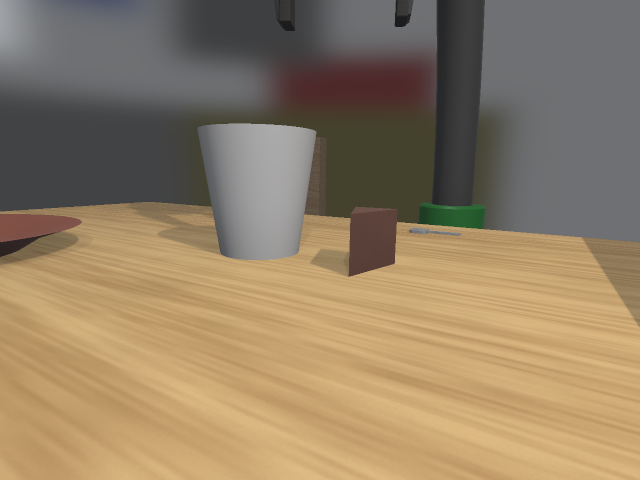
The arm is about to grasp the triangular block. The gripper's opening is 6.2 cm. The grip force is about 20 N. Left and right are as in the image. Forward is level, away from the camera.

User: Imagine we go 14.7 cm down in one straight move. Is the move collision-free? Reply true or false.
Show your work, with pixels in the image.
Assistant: Path of the gripper's tip: [343, 24] to [337, 260]
Height above the table: 15.1 cm to 0.4 cm
After 6.0 cm, a finger hits the cup at [286, 127].
Answer: false
